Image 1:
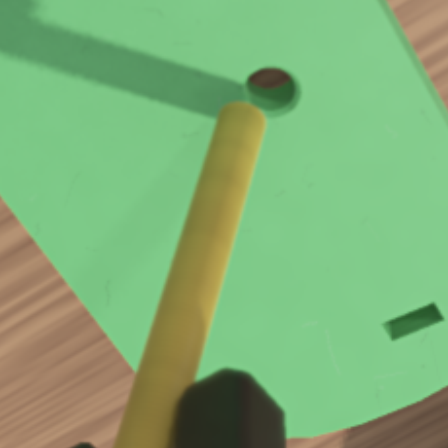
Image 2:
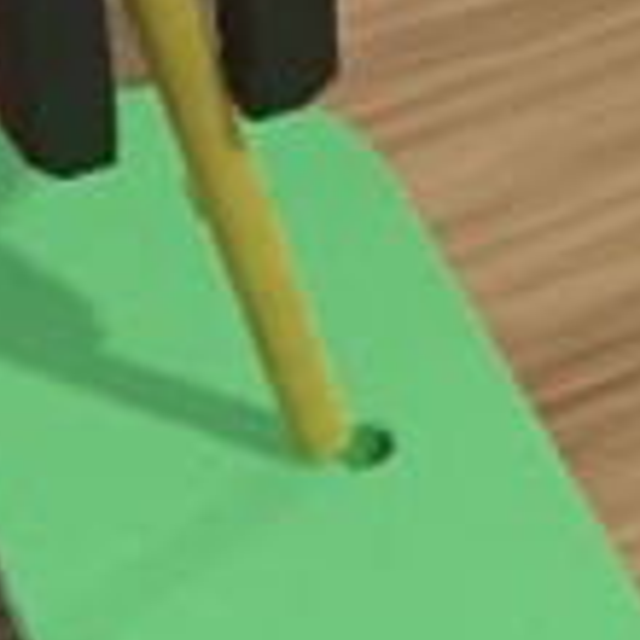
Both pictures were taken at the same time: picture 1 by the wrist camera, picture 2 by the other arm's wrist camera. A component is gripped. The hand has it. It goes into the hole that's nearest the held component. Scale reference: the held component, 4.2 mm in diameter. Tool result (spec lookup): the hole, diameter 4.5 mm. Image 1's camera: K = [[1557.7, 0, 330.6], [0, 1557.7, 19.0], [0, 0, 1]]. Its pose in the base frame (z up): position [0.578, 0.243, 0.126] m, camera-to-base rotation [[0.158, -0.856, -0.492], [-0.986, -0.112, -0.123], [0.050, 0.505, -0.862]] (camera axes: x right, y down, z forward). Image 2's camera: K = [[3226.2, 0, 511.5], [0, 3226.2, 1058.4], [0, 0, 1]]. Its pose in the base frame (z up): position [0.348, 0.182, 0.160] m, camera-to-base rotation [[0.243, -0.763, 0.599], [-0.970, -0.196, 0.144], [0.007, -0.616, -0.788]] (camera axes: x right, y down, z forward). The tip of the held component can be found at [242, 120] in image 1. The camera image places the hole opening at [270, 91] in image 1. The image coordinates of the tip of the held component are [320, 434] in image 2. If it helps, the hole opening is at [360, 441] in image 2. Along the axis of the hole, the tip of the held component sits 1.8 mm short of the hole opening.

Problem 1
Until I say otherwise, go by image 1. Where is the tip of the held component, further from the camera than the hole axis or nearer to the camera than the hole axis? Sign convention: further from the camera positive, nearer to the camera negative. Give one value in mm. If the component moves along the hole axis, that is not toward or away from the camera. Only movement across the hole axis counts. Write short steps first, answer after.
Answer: Image 1: tip at [242, 120], hole at [270, 91]
Image 2: tip at [320, 434], hole at [360, 441]
Let g be the gap along the axis, d the offset away from image 1's camera, and s the offset to the right in image 1
s ≈ -2.4 mm
In image 1 it looks 2.3 mm out along the axis: 0.54 g + 0.84 d + 0.01 s = 2.3
In image 2 it looks 0.5 mm out along the axis: 0.75 g - 0.65 d - 0.1 s = 0.5
Solving: g = 1.8 mm, d = 1.6 mm
Answer: 1.6
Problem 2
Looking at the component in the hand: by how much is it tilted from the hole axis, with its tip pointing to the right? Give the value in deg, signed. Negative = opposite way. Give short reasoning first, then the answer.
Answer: Tip at [242, 120]
30 mm back along its center line: [157, 403]
If it were straight, that would be at [242, 369]
The difference has a component of 86.6 px to the left
At about 14.66 px/mm, that's 86.6 / 14.66 = 5.9 mm
Its back end leans asin(5.9 / 30) = 11° that way, so its tip points to the right
Answer: 11
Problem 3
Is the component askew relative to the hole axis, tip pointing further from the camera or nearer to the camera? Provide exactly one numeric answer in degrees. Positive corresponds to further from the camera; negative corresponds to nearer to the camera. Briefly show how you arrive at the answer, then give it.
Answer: Tip at [242, 120]
30 mm back along its center line: [157, 403]
If it were straight, that would be at [242, 369]
The difference has a component of 40.7 px further from the camera
At about 10.89 px/mm, that's 40.7 / 10.89 = 3.7 mm
Its back end leans asin(3.7 / 30) = 7° that way, so its tip points nearer to the camera
Answer: -7
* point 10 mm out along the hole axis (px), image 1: [272, 160]
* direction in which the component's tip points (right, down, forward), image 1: [0.15, -0.60, 0.78]
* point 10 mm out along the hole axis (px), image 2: [355, 323]
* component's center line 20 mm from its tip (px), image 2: [238, 214]
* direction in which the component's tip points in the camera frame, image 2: [0.20, 0.52, 0.83]
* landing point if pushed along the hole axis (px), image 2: [321, 455]
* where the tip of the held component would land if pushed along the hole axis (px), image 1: [241, 108]
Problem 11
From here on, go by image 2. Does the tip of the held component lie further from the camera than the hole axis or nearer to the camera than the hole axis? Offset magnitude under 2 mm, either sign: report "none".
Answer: none
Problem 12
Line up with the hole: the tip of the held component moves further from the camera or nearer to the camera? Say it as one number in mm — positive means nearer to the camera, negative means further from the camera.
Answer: -1.3
